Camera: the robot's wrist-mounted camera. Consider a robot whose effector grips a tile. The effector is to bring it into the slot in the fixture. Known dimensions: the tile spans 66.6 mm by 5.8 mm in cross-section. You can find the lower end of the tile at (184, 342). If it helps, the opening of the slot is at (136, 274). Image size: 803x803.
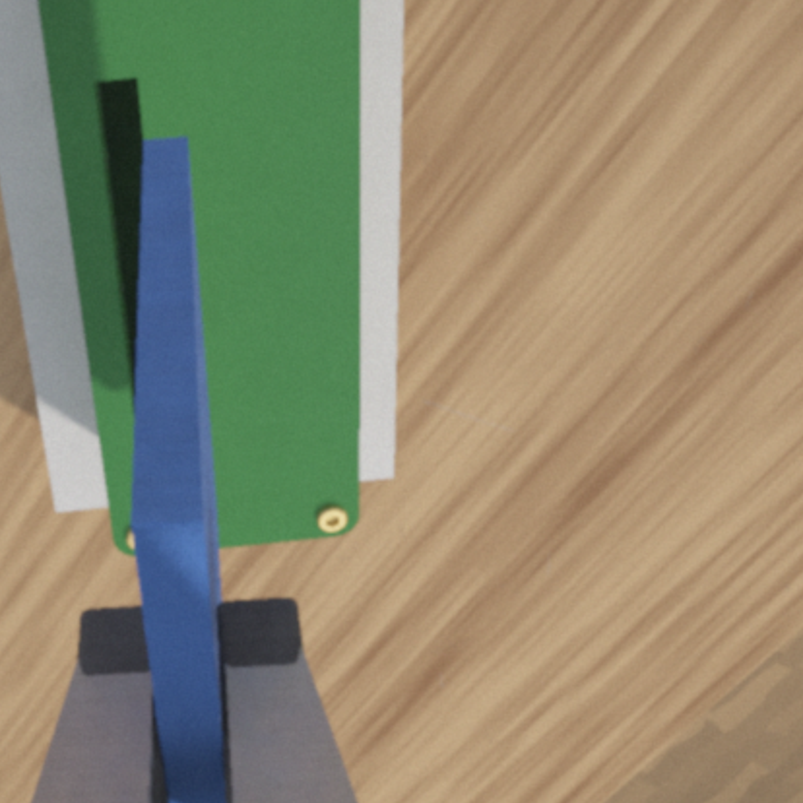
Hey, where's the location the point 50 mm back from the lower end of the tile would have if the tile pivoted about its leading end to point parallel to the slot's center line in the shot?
(216, 583)
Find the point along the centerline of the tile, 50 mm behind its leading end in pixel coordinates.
(190, 597)
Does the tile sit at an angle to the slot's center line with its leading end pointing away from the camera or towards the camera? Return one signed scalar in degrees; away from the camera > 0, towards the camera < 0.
-2
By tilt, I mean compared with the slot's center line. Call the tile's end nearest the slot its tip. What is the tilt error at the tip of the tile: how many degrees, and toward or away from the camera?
2° toward the camera
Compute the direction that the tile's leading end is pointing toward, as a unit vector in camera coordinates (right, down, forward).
[0.00, -0.54, 0.84]
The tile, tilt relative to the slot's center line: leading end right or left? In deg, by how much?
Right, 3 degrees
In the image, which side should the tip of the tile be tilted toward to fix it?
Left
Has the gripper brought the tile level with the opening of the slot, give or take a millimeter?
No
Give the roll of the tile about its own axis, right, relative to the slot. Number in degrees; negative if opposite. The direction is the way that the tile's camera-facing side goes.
0
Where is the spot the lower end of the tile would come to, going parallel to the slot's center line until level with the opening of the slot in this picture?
(174, 270)
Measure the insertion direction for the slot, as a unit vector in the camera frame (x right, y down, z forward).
[-0.06, -0.50, 0.86]
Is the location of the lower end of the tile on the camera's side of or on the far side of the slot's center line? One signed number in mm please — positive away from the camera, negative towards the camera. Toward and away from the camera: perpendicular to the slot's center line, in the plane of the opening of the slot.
-0.1
